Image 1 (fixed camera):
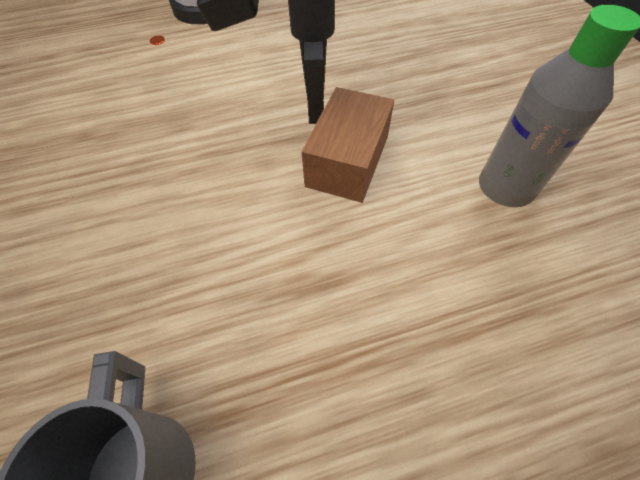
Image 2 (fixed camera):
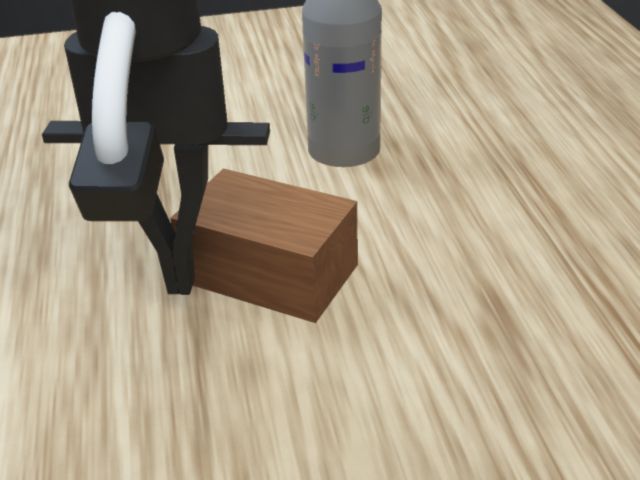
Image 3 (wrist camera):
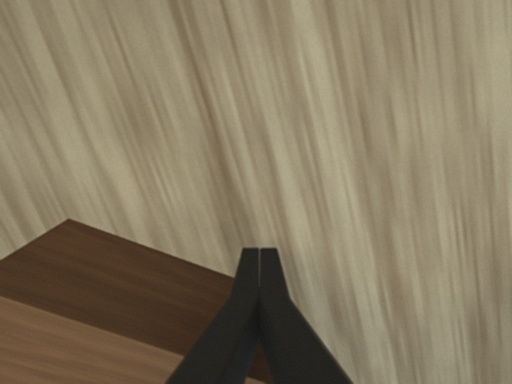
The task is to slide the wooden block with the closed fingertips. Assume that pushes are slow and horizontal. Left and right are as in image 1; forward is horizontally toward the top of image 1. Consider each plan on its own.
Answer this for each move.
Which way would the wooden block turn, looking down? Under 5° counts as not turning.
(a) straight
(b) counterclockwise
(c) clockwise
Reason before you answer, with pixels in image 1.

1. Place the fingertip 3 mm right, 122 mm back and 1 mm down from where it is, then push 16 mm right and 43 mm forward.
Center of mass: [349, 143]
Path: [319, 216] to [336, 178]
Looking along the push, its line passes 1 mm left of the center of mass.
That leaves almost no lever to turn it.
Answer: a

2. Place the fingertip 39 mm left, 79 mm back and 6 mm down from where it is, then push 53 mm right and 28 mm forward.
Center of mass: [349, 143]
Path: [274, 183] to [329, 160]
Looking along the push, its line passes 4 mm left of the center of mass.
The fingertip meets that side 48° from head-on, so it slides along it, and the force ends up right of the center of mass.
That turns it counterclockwise.
Answer: b

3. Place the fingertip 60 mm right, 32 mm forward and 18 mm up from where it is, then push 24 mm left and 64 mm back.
Center of mass: [349, 143]
Path: [374, 83] to [354, 127]
The line of the push goes through the center of mass.
That leaves almost no lever to turn it.
Answer: a

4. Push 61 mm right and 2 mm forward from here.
Center of mass: [349, 143]
Path: [316, 119] to [375, 117]
Looking along the push, its line passes 47 mm left of the center of mass.
Pushing on the left turns it clockwise.
Answer: c

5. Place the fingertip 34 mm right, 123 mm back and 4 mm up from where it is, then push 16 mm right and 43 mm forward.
Center of mass: [349, 143]
Path: [354, 214] to [369, 175]
Looking along the push, its line passes 28 mm right of the center of mass.
Pushing on the right turns it counterclockwise.
Answer: b

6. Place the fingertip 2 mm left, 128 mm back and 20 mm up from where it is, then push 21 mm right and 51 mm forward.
Center of mass: [349, 143]
Path: [312, 208] to [336, 161]
The line of the push goes through the center of mass.
That leaves almost no lever to turn it.
Answer: a
